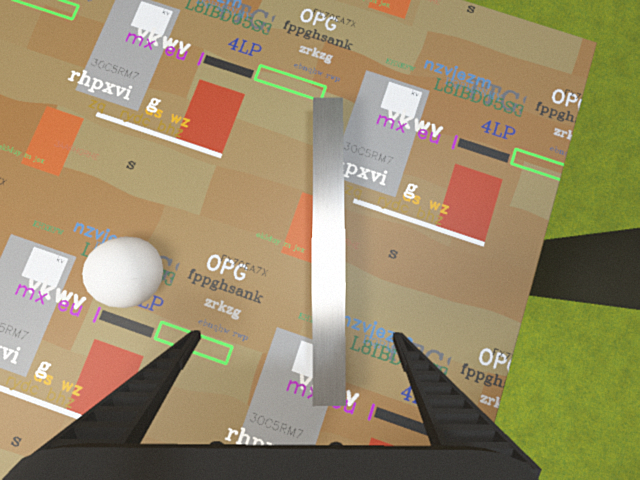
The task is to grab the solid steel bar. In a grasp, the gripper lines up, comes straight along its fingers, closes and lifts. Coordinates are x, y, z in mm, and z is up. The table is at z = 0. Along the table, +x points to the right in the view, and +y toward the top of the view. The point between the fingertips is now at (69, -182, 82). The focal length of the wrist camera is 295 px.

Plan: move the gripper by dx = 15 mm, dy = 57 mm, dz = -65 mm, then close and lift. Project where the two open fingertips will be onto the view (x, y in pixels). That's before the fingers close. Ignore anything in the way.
(254, 242) and (388, 243)

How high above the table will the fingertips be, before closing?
17 mm

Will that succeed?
Yes.

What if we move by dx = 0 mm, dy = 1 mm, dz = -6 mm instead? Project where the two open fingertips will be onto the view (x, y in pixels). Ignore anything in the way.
(205, 329) and (390, 331)

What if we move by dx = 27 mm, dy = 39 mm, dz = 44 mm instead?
(228, 263) and (480, 266)

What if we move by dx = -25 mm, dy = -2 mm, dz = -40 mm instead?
(188, 323) and (342, 325)

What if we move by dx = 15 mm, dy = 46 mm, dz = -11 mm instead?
(236, 252) and (411, 254)

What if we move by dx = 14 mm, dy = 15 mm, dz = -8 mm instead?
(232, 304) and (412, 306)

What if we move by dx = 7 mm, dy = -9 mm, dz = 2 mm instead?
(212, 352) and (406, 354)

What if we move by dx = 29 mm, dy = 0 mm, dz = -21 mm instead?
(259, 326) and (428, 328)

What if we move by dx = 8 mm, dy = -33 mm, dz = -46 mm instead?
(236, 367) and (388, 369)
